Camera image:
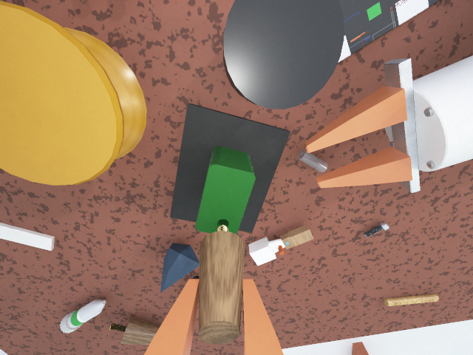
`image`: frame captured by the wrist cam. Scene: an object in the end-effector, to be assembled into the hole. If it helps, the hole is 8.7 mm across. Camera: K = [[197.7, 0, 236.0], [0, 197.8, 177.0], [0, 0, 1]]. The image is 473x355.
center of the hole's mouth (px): (223, 223)
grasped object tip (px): (222, 229)
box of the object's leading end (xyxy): [217, 224, 228, 233]
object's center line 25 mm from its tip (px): (222, 255)
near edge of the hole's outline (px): (223, 219)
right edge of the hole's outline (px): (228, 223)
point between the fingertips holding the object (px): (221, 282)
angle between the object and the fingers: 2°
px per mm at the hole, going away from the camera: 1.1
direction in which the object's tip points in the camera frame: [-0.04, -0.42, 0.90]
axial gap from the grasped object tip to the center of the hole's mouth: 2.7 mm
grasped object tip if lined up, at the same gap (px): (222, 226)
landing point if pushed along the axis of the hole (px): (223, 226)

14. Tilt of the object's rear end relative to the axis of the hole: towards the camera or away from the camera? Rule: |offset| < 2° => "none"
none

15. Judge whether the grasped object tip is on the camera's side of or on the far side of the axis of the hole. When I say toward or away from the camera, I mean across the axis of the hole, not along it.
far side

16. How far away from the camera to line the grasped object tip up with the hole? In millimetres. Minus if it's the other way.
-2.7
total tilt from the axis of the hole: 0°
